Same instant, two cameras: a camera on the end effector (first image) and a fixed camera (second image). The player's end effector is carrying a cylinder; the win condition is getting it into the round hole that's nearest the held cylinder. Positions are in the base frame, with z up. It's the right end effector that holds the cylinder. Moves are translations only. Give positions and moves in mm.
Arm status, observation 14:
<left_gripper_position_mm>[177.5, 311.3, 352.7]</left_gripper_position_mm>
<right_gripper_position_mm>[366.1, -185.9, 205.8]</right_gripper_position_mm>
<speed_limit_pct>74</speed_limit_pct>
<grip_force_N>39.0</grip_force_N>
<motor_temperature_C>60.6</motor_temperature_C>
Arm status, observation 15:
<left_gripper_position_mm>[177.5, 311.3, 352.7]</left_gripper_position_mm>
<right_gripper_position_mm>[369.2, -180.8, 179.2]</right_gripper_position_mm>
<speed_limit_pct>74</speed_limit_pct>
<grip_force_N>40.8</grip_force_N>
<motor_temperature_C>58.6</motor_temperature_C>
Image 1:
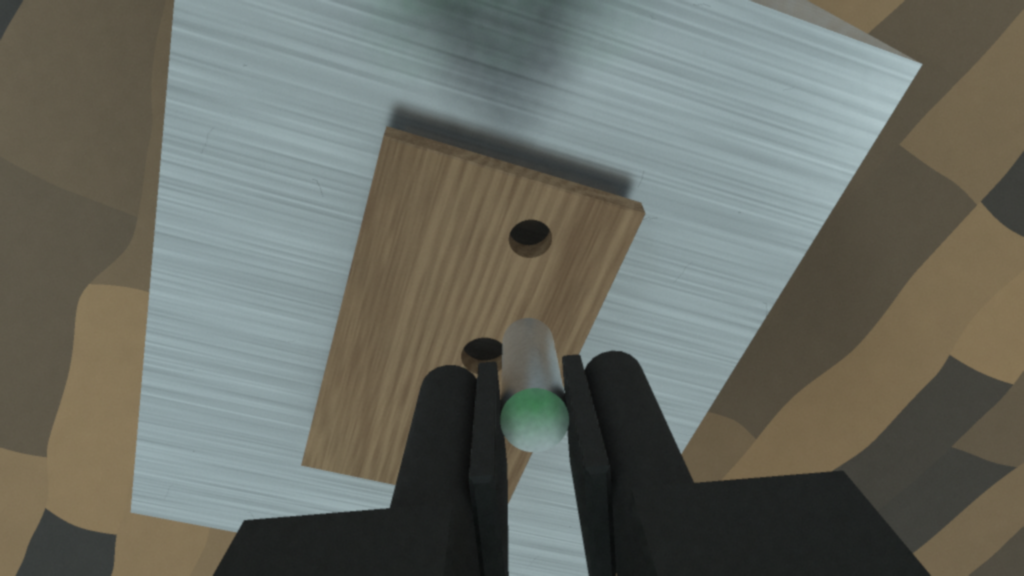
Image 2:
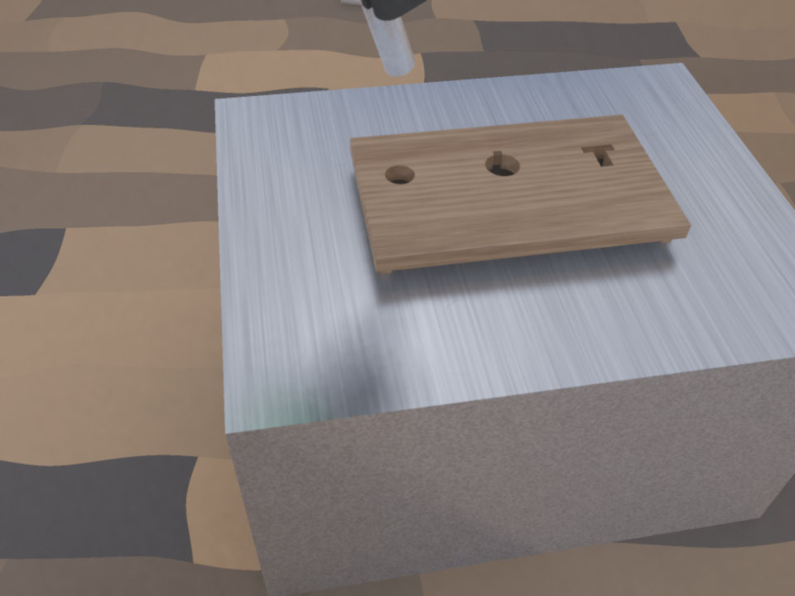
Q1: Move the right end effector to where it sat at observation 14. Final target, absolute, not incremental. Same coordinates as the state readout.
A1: [366.1, -185.9, 205.8]

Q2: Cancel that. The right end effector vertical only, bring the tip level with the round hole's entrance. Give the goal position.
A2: [369.2, -180.8, 139.1]
